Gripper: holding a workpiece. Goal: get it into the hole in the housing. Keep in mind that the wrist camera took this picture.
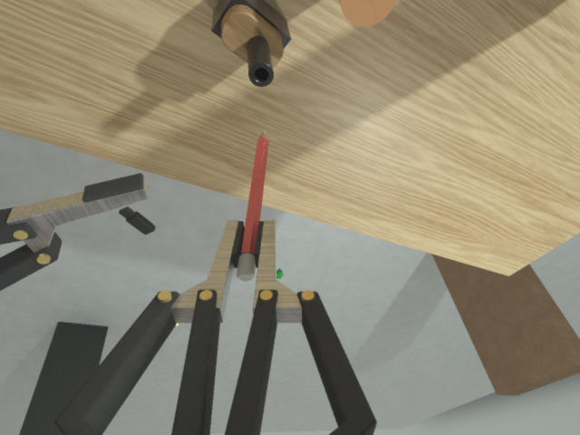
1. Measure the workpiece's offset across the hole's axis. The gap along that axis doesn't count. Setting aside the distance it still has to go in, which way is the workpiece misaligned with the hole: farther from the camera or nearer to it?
Farther
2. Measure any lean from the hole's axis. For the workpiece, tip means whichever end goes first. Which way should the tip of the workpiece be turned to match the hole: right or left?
Left
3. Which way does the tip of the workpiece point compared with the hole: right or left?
Right
